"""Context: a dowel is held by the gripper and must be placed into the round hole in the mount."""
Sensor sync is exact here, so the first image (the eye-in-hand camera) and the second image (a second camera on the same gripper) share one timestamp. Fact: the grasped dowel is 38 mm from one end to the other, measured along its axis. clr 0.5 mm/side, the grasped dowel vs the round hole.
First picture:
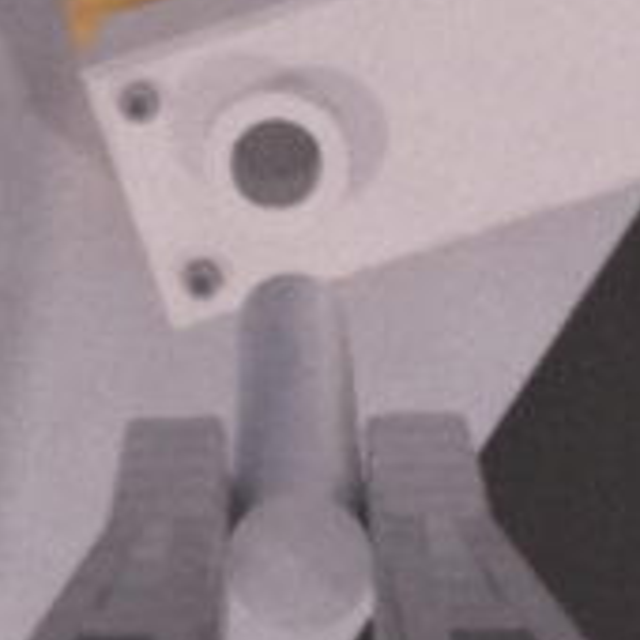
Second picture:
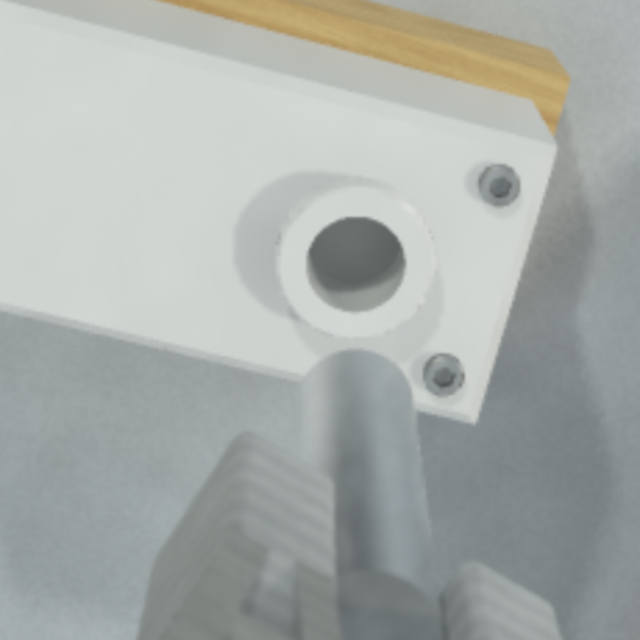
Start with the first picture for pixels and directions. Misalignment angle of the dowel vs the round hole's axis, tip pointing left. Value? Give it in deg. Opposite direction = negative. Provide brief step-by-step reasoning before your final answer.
Tip at (292,325)
30 mm back along its center line: (297,502)
If it were straight, that would be at (297,502)
The difference has a component of 0.0 px left
At about 14.01 px/mm, that's 0.0 / 14.01 = 0.0 mm
Its tail end leans asin(0.0 / 30) = 0° that way
Answer: 0

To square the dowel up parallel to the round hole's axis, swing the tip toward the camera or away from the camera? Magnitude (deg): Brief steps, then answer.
If it were straight, the dowel would be seen about 24° from end-on
It's seen about 24° from end-on
Its tail end leans 24 - 24 = 0°
Answer: 0°
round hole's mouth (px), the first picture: (276,164)
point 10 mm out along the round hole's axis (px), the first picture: (276,194)
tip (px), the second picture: (354,405)
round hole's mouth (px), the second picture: (355,264)
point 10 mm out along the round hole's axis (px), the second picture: (357,294)
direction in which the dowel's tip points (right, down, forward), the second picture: [-0.09, -0.15, 0.99]
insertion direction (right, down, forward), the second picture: [-0.09, -0.15, 0.99]
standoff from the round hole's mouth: 42.2 mm
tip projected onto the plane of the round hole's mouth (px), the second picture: (348,254)
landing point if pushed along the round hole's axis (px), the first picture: (288,168)
